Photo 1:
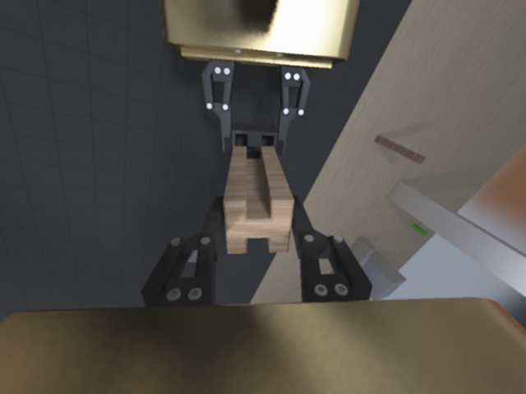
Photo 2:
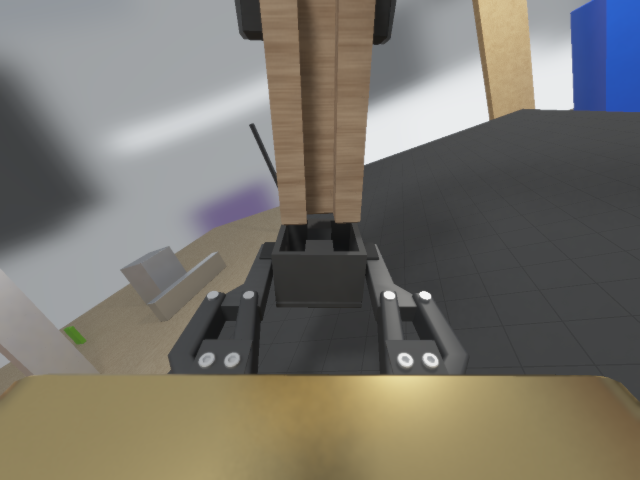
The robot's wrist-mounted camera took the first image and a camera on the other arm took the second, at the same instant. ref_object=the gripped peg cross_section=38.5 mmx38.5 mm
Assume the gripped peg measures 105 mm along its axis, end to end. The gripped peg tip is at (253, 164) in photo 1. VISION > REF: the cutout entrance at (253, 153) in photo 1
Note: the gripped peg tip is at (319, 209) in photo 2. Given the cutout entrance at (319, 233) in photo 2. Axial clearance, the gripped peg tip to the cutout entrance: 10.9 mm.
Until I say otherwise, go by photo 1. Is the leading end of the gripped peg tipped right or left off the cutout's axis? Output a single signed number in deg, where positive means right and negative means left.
-1

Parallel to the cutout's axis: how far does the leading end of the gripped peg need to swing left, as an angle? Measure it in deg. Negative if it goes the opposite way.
-1

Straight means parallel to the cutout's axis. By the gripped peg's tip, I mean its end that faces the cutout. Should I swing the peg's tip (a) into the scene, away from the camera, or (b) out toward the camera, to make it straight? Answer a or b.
b

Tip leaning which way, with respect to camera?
Away from the camera.

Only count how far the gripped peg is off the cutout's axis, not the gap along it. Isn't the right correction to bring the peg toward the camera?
Yes

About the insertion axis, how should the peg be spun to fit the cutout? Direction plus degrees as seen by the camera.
CW 3°
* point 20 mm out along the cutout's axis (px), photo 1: (254, 160)
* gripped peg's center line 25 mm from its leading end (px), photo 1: (254, 174)
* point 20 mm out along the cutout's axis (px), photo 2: (319, 198)
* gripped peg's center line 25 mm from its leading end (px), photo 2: (318, 164)
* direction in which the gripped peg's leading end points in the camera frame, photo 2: [0.01, 0.87, 0.50]
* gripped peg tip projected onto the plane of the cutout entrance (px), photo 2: (319, 227)
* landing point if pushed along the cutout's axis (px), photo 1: (253, 160)
